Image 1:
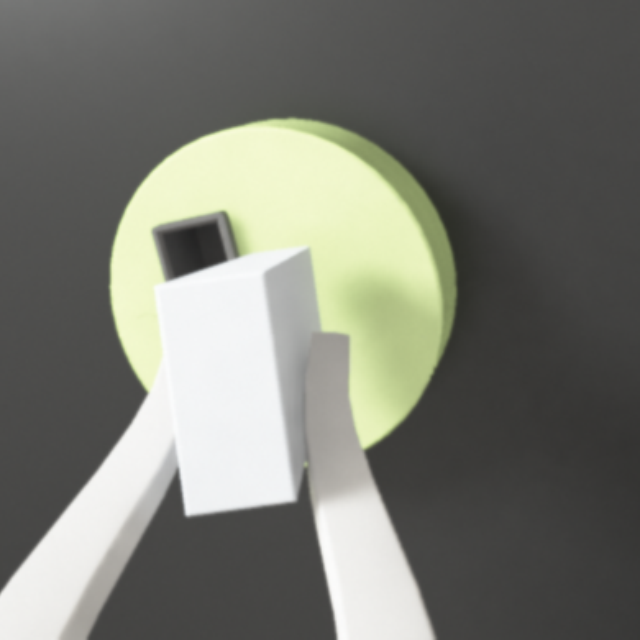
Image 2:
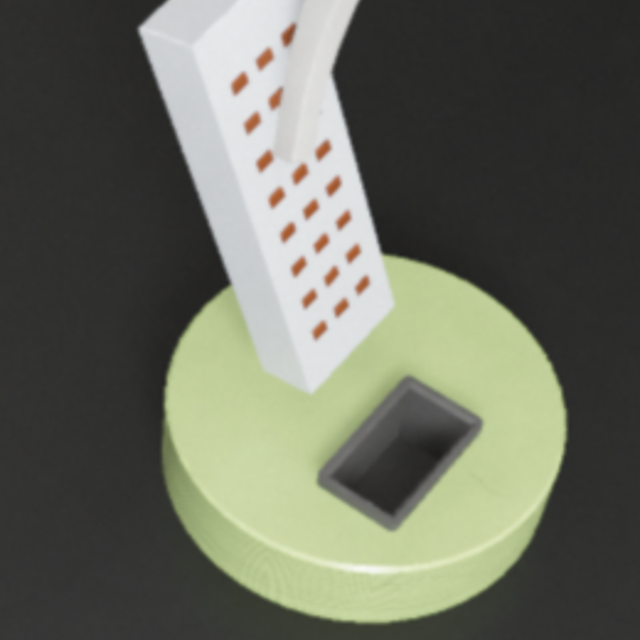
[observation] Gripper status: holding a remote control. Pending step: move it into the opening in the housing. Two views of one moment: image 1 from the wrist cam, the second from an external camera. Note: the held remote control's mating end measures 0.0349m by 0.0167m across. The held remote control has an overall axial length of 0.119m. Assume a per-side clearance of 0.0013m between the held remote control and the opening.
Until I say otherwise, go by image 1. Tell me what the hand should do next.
Tilt the remote control's tail end 14° to the left and 12° toward the bottom of the picture, pivoting on its tip. Roll it 5° anticlockwise, as seen from its tail end. Shift the remote control 32 mm to the left. Then guide it straight in.
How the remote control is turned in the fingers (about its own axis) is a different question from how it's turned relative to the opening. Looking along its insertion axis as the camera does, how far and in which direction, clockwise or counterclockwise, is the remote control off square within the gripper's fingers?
It's 9° counterclockwise off square in the fingers.
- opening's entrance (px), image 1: [203, 287]
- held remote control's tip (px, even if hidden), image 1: [289, 311]
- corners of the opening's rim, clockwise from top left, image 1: [160, 234], [216, 222], [248, 341], [192, 350]
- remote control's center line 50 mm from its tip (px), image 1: [271, 334]
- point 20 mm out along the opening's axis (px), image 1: [174, 306]
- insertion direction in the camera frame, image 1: [0.27, -0.17, 0.95]
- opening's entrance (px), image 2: [401, 447]
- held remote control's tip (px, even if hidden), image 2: [329, 338]
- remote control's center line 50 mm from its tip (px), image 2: [287, 206]
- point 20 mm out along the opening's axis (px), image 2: [412, 402]
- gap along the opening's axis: 13 mm
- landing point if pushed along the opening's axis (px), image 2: [324, 368]
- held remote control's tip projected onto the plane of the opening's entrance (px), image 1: [304, 298]
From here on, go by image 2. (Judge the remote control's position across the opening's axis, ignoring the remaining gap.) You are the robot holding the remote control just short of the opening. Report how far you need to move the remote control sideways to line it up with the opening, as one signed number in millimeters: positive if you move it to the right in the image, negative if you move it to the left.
+24 mm
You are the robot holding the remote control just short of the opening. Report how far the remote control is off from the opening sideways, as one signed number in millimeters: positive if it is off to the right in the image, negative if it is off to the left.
-24 mm
